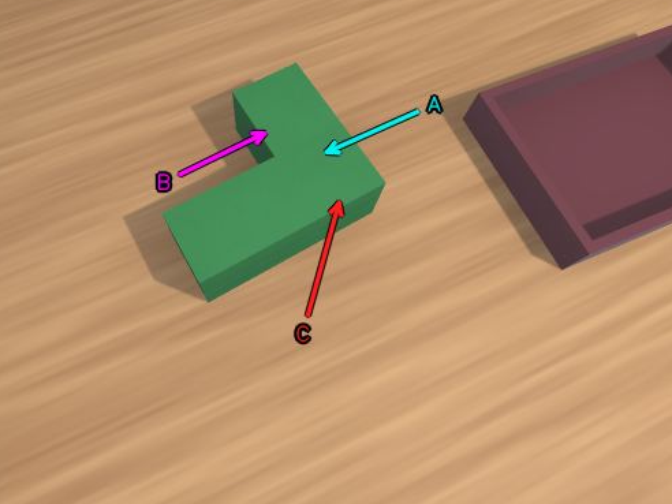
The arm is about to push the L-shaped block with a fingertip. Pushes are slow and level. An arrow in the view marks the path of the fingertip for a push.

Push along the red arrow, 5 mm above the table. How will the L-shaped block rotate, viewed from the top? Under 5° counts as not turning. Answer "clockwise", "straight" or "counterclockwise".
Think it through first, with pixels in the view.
The push goes from (307, 315) to (338, 203).
In the view, it goes mostly up.
The center of mass is at (278, 185). Projected to the push's height, it's at (277, 194).
The push's line passes right of the center of mass.
Pushing up, right of the center of mass, turns it counterclockwise.
Answer: counterclockwise
